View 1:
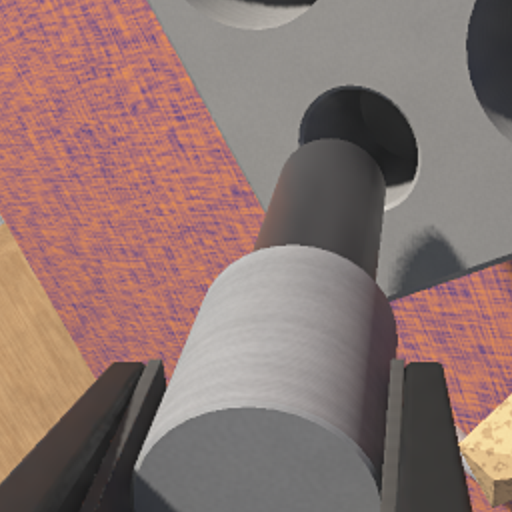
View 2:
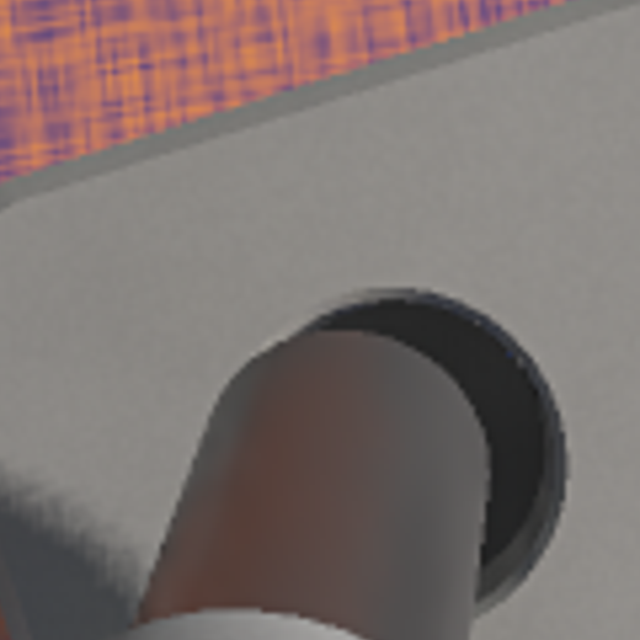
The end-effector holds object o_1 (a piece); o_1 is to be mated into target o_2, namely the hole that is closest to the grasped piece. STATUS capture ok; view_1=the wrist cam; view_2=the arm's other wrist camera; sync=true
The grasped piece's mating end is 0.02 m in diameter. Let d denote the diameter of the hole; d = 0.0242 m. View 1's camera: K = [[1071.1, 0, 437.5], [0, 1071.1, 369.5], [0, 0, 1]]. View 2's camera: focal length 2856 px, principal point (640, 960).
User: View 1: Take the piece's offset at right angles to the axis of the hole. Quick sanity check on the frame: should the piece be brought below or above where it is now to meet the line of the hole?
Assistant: Above
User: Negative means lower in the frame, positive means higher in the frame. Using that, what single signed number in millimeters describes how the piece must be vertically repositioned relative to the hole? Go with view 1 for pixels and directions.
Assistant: +3 mm
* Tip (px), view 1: (332, 190)
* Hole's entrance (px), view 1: (358, 151)
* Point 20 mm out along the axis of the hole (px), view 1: (316, 186)
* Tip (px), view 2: (346, 469)
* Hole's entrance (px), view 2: (394, 465)
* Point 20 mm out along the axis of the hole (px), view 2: (386, 478)
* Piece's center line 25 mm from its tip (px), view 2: (310, 614)
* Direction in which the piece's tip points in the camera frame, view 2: [0.00, -0.51, 0.86]
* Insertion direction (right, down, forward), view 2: [-0.06, -0.22, 0.97]
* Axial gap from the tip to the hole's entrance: 14 mm
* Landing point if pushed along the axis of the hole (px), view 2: (354, 460)
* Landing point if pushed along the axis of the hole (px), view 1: (360, 166)
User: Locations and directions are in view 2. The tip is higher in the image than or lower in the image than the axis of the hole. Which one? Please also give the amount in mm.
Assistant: 0 mm
